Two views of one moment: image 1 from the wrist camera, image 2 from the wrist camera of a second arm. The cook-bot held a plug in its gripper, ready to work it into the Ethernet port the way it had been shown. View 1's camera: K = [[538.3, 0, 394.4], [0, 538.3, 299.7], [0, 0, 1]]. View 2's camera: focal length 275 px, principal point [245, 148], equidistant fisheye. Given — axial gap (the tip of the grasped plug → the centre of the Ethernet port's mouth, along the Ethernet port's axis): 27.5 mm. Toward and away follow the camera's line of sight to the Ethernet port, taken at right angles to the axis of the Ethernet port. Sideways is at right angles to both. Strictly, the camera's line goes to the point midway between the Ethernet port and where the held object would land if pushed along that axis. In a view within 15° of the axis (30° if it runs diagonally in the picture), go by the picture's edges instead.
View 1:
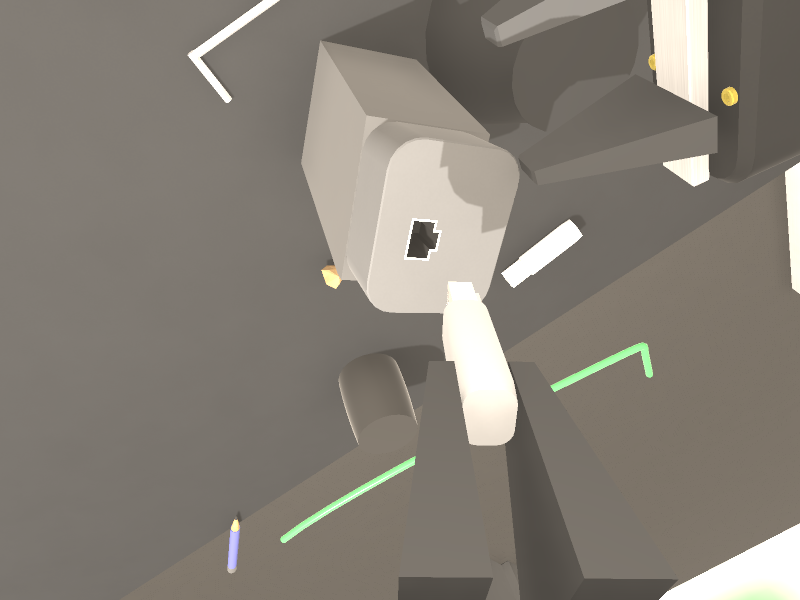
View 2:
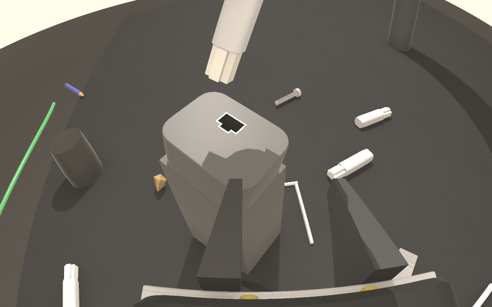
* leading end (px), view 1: [458, 300]
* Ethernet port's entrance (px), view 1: [420, 239]
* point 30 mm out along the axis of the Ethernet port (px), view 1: [460, 279]
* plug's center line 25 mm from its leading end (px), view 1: [469, 342]
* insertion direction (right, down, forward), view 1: [-0.32, -0.45, 0.83]
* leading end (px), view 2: [218, 77]
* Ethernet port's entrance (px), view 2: [231, 122]
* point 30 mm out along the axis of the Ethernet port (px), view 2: [236, 77]
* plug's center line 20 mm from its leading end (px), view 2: [231, 37]
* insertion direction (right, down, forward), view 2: [-0.11, 0.60, 0.79]
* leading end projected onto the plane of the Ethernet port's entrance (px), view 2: [216, 118]
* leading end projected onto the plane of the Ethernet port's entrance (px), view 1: [423, 262]

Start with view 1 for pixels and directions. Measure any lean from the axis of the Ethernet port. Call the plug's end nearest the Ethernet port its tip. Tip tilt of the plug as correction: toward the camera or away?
As correction, the tip should be tilted 16° toward the camera.

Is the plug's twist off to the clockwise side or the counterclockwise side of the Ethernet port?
counterclockwise

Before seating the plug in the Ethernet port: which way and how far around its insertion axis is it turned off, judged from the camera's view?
counterclockwise 10°

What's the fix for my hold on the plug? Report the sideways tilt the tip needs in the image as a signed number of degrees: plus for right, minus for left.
-11°

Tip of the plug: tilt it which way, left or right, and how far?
11° to the left

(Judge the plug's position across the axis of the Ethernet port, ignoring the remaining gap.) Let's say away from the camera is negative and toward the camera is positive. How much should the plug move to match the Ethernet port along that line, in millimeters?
+7 mm

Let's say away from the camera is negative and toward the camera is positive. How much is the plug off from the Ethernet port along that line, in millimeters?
-7 mm
